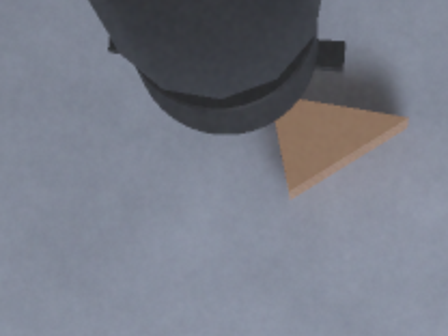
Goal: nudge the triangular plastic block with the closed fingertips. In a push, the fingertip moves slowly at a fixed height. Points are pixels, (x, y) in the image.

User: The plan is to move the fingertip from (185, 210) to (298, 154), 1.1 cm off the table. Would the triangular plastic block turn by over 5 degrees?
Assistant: No
